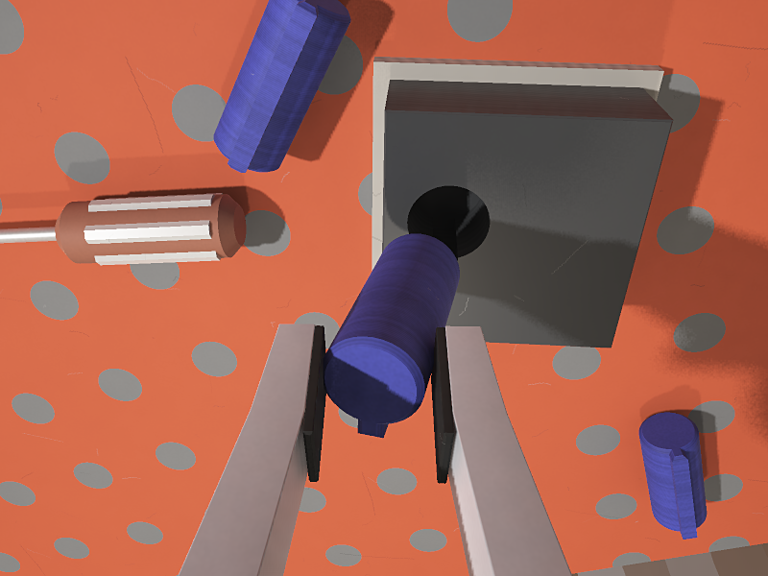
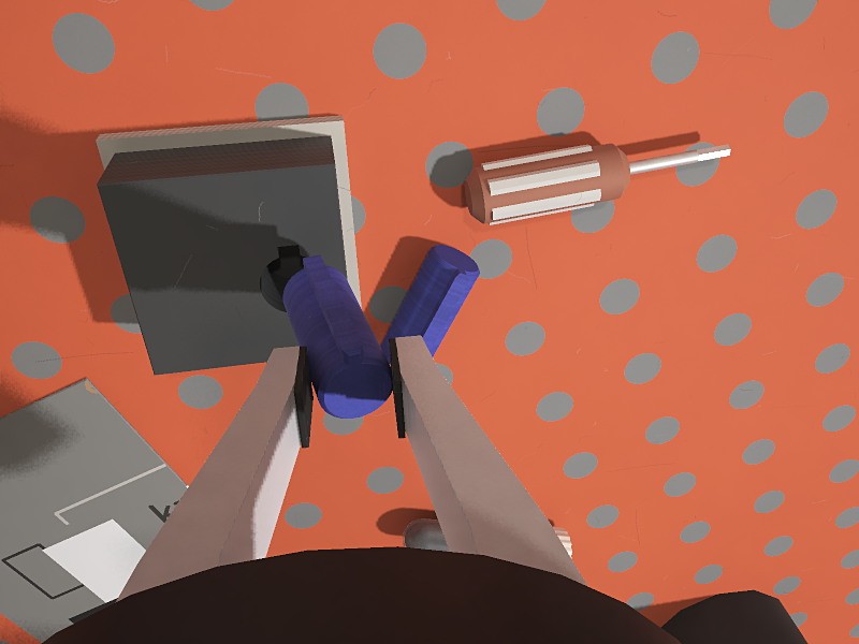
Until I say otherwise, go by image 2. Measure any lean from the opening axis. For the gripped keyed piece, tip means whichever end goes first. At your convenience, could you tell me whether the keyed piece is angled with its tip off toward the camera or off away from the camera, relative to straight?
Toward
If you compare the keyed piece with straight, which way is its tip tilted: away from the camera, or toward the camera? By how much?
Toward the camera, 3 degrees
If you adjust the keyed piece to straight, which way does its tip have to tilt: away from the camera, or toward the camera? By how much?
Away from the camera, 3 degrees
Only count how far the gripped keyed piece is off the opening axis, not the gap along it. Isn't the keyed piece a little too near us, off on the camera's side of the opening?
Yes
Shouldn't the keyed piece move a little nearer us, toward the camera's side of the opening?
No
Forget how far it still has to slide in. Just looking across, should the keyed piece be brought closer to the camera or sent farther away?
farther away
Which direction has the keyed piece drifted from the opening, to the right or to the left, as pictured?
It has drifted to the right.
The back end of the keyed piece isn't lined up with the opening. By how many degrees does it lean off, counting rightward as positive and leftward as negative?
+11°
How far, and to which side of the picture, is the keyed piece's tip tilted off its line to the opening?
11° to the left
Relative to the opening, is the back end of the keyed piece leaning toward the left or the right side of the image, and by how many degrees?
Toward the right side, 11 degrees
